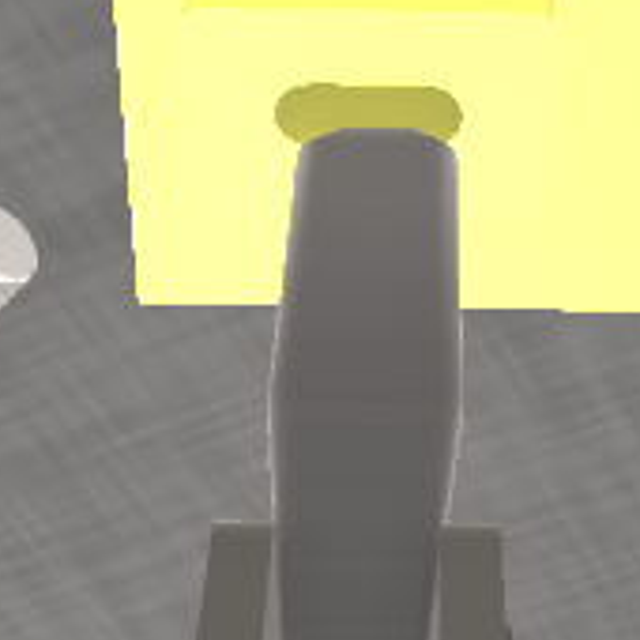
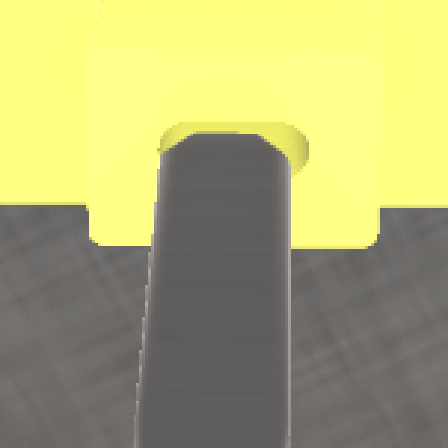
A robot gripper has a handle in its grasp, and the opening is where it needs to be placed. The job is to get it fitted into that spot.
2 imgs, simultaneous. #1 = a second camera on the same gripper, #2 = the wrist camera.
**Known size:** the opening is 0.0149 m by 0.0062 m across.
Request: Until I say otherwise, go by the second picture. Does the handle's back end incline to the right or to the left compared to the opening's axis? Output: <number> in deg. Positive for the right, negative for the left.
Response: 0

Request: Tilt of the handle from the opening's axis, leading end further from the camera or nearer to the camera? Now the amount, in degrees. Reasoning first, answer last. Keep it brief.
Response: Leading end at x=225, y=142
30 mm back along its center line: x=216, y=333
If it were straight, that would be at x=220, y=258
The difference has a component of 78.9 px further from the camera
At about 10.84 px/mm, that's 78.9 / 10.84 = 7.3 mm
Its back end leans asin(7.3 / 30) = 14° that way, so its leading end points nearer to the camera
So: 14° nearer

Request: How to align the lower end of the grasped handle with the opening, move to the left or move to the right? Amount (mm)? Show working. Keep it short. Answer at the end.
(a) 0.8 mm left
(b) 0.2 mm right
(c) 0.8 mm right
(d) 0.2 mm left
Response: Leading end at x=225, y=142, opening at x=233, y=151
Gap along the axis ≈ 1.5 mm
Pushed straight in, it lands at x=225, y=137
Its miss has a component of 8.6 px to the left
Scale that way ≈ 10.22 px/mm
Offset = 8.6 / 10.22 = 0.8 mm
So: c

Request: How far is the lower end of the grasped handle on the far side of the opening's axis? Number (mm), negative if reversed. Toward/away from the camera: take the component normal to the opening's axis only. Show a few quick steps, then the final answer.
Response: The second picture: leading end at x=225, y=142, opening at x=233, y=151
The first picture: leading end at x=377, y=142, opening at x=368, y=116
Let g be the gap along the axis, d the offset away from the second picture's camera, and s the offset to the right in the second picture
s ≈ -0.8 mm
In the second picture it looks -0.8 mm out along the axis: 0.33 g + 0.95 d + 0.01 s = -0.8
In the first picture it looks 2.0 mm out along the axis: 0.6 g - 0.8 d + 0.02 s = 2.0
Solving: g = 1.5 mm, d = -1.4 mm
So: -1.4
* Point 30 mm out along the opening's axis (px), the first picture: x=354, y=373
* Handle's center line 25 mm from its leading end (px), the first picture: x=371, y=283
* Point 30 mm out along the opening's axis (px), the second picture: x=230, y=266
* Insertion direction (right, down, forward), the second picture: [-0.01, -0.40, 0.92]
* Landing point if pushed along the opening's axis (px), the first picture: x=378, y=130

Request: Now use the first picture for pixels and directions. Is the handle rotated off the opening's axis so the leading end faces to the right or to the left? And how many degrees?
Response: 0°
